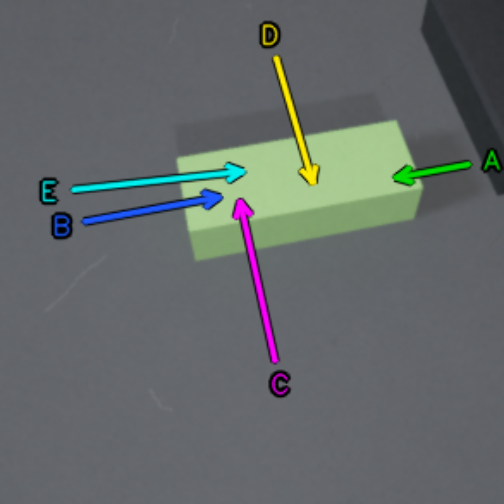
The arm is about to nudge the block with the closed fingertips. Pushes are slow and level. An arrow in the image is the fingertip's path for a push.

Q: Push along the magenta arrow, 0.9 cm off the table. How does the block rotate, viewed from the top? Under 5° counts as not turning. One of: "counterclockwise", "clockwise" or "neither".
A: clockwise
